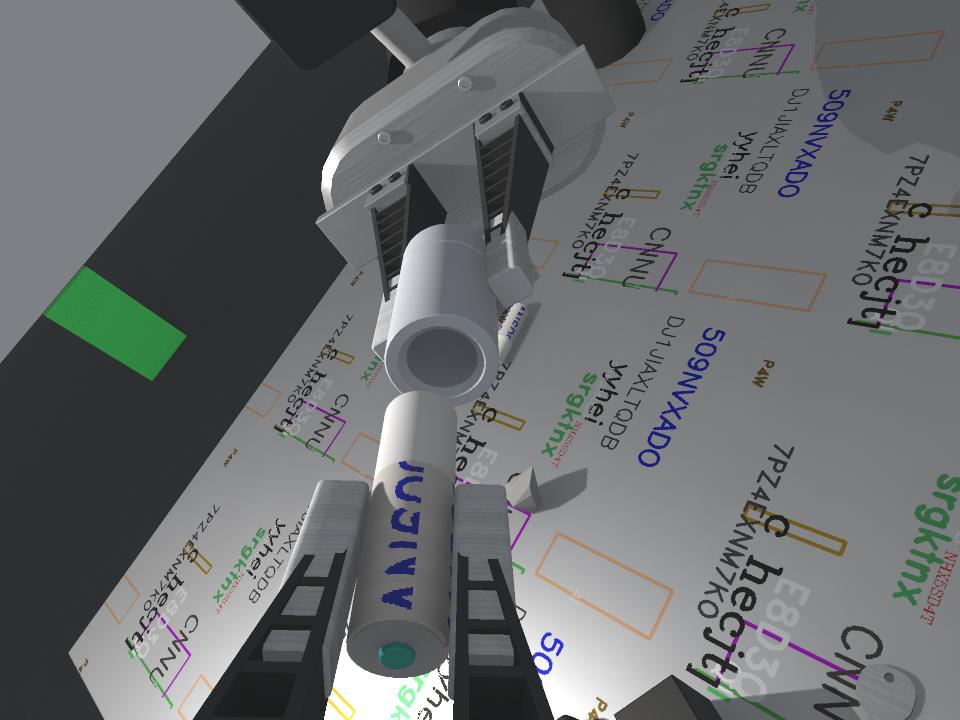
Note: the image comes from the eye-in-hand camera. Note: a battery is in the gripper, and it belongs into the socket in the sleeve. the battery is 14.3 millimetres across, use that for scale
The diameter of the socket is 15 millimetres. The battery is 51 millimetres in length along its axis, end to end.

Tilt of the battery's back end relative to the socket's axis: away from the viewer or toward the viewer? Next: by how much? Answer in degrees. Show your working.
If it were straight, the battery would be seen about 40° from end-on
It's seen about 40° from end-on
Its back end leans 40 - 40 = 0°
Answer: 0°
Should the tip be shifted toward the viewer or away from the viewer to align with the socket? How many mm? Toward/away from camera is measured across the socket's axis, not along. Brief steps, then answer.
Tip at [421, 418], socket at [441, 363]
Gap along the axis ≈ 12.2 mm
Pushed straight in, it lands at [425, 381]
Its miss has a component of 19.3 px away from the viewer
Scale that way ≈ 3.86 px/mm
Offset = 19.3 / 3.86 = 5.0 mm
Answer: toward, 5.0 mm
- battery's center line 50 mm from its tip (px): [397, 651]
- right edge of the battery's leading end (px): [457, 421]
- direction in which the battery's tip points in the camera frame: [-0.01, -0.57, 0.82]
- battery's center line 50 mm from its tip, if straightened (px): [397, 651]
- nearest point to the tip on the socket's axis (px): [439, 399]
